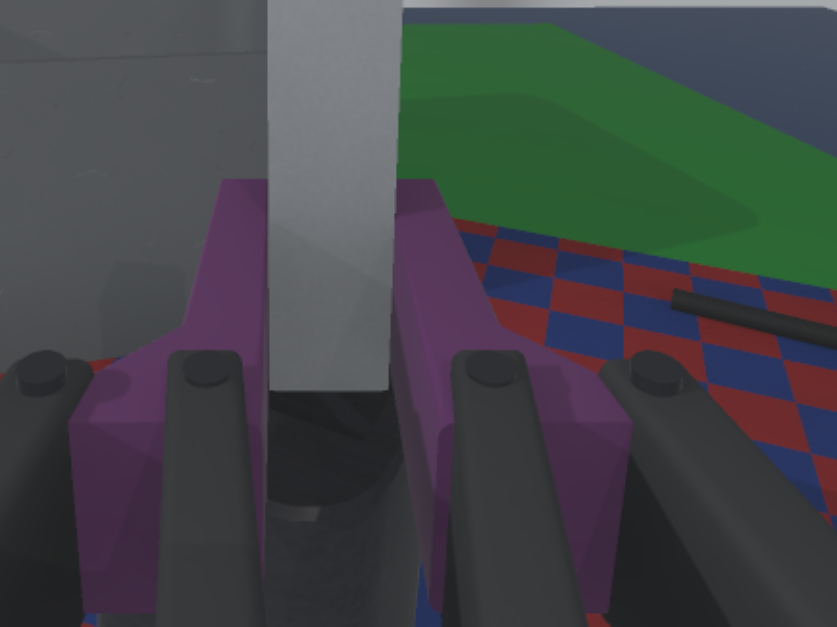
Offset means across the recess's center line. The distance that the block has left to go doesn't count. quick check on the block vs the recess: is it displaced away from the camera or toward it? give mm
away from the camera, 2.0 mm
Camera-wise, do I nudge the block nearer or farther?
nearer
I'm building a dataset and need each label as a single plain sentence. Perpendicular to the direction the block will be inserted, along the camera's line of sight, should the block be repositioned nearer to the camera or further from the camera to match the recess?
It should be repositioned nearer to the camera.
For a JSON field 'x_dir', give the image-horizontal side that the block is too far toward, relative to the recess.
right
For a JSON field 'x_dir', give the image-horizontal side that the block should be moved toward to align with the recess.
left
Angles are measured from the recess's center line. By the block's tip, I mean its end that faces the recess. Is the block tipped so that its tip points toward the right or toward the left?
Its tip points toward the right.
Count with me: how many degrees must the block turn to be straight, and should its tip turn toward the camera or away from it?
5 degrees, toward the camera.
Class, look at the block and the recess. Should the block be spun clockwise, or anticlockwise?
clockwise
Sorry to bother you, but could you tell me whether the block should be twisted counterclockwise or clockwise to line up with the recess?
Clockwise
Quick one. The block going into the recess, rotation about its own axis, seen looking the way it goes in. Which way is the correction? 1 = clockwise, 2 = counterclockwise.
1
